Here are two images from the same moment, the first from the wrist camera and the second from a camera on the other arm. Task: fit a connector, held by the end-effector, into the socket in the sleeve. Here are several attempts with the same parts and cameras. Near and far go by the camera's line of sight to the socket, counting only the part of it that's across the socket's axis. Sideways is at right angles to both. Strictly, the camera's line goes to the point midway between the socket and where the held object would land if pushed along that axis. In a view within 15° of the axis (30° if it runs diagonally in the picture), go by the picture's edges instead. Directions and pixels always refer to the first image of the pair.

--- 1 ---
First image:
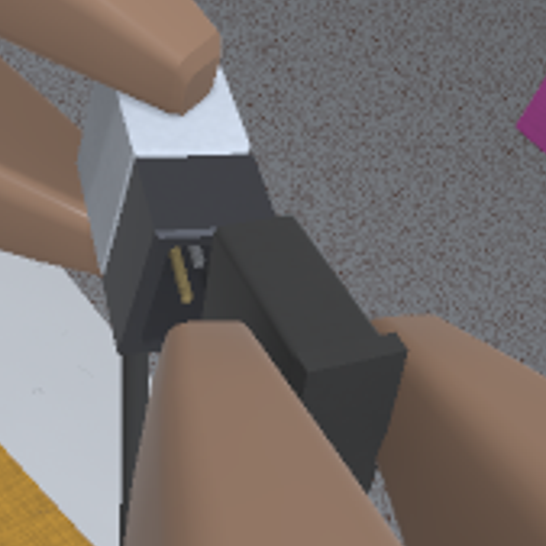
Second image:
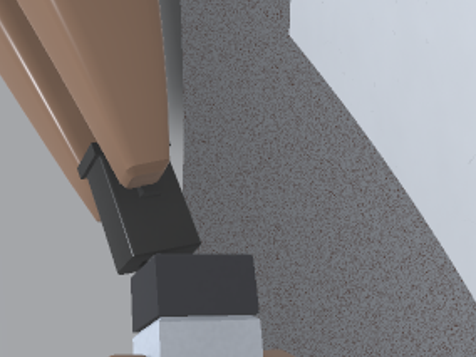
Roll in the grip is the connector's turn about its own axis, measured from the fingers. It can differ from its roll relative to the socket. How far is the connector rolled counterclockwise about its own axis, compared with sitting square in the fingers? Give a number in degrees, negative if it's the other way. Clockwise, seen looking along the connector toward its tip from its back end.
8
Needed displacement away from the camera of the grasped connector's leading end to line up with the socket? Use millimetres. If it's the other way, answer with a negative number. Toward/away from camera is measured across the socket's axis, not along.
2.0
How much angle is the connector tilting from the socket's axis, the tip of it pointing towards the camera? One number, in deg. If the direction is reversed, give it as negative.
-10
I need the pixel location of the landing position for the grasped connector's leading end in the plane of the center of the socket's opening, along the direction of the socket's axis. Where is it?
[240, 264]

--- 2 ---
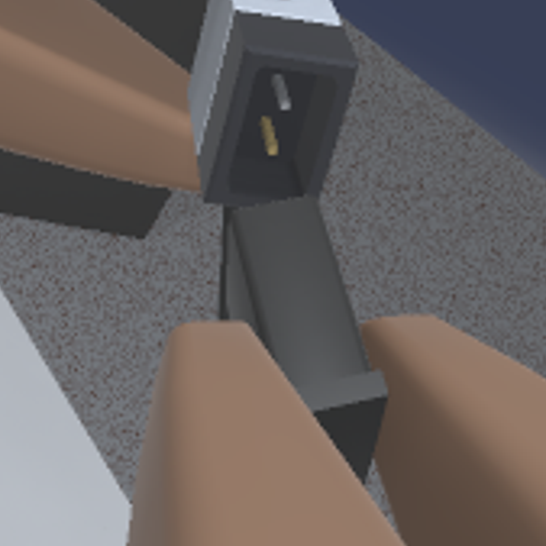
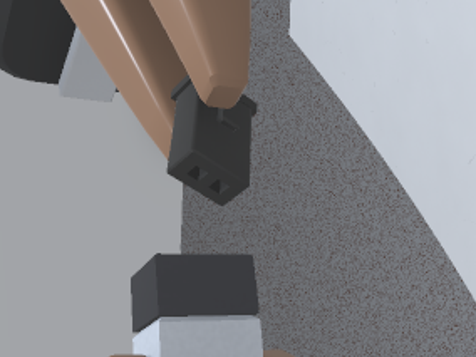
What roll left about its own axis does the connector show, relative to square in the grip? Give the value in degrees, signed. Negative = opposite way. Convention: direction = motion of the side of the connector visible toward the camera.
17
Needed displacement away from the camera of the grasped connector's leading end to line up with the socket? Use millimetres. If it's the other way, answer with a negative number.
-2.5
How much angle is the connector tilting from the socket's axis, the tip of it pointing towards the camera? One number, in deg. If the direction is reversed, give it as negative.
22
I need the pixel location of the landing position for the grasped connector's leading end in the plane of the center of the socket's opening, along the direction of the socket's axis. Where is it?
[253, 171]

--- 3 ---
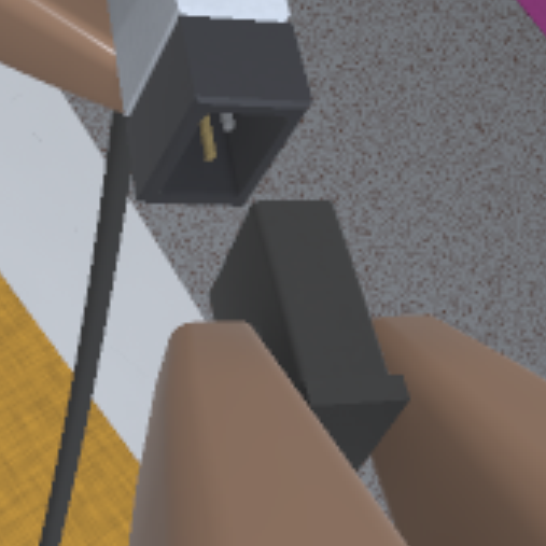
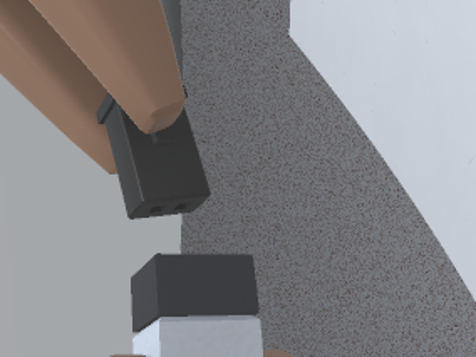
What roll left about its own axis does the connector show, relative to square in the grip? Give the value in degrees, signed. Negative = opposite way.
0
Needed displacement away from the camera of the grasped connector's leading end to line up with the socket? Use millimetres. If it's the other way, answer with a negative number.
0.7
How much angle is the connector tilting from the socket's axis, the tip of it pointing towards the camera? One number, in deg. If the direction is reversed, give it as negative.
-8
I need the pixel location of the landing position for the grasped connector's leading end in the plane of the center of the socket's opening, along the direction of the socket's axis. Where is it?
[249, 147]

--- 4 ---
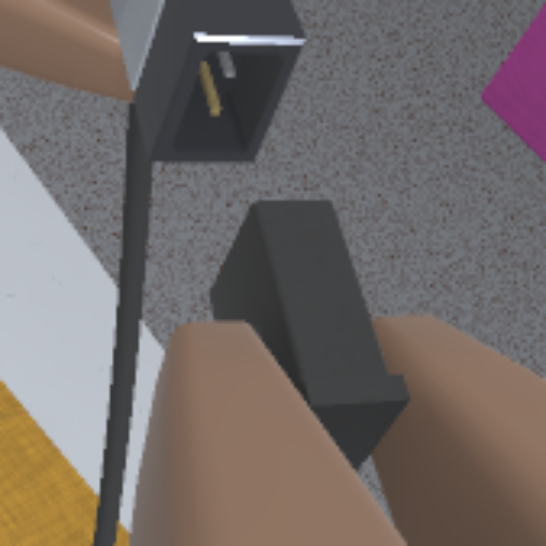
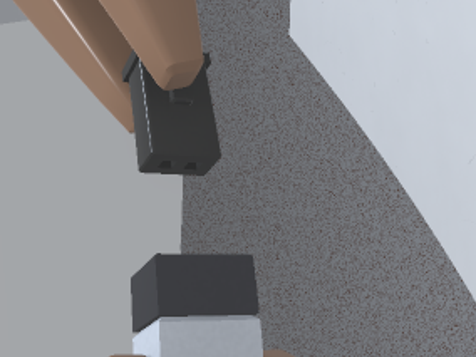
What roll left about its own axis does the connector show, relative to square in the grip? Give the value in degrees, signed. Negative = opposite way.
0
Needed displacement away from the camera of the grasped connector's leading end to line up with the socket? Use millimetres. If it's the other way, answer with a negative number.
0.0
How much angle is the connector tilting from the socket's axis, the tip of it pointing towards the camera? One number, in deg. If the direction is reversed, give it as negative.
0
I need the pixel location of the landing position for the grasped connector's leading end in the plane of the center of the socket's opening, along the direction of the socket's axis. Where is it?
[226, 105]

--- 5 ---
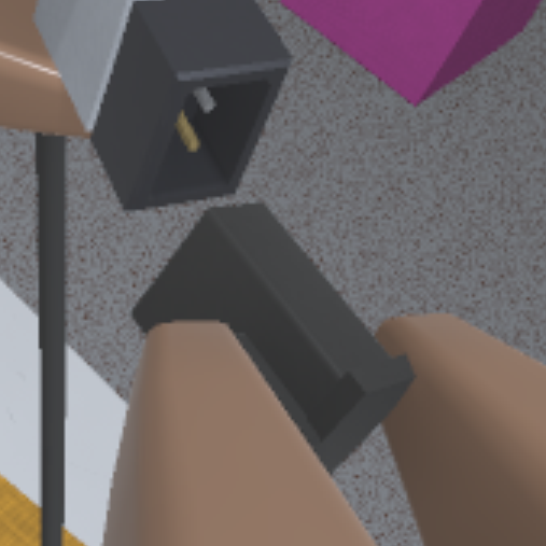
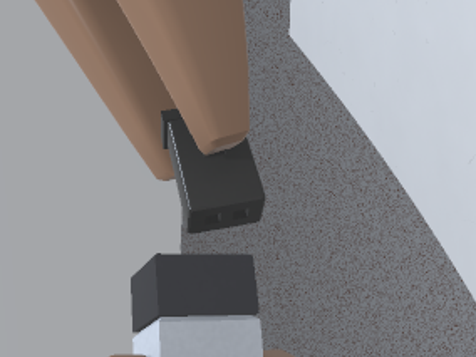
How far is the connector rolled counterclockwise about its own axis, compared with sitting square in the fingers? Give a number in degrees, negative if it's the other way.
-19
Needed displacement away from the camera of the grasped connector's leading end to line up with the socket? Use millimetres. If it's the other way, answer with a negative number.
-3.3
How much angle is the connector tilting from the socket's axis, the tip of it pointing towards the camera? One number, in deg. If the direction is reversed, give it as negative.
6
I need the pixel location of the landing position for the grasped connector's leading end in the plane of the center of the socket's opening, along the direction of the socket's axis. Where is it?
[164, 194]
